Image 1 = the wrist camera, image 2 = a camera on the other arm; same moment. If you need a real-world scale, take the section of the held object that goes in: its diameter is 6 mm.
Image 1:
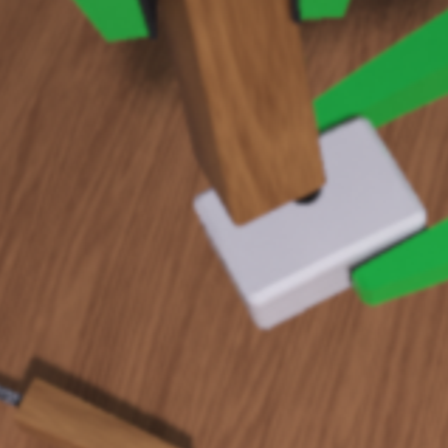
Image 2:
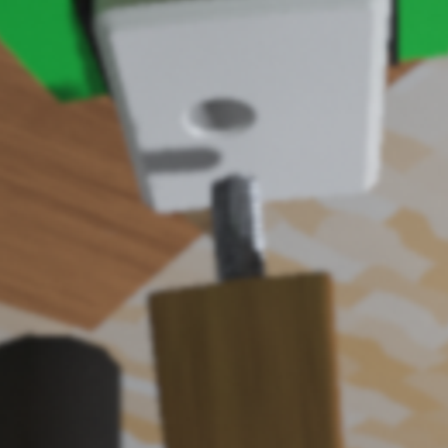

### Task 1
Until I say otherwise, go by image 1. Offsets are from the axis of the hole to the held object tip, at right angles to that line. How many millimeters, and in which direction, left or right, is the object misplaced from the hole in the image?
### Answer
8 mm, left

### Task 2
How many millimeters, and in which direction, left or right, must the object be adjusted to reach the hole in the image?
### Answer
8 mm, right

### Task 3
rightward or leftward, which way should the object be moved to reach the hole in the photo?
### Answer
rightward

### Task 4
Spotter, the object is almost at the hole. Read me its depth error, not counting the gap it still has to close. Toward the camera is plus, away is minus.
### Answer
+4 mm

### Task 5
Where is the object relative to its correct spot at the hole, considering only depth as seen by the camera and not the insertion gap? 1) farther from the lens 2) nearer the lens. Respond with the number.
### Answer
2
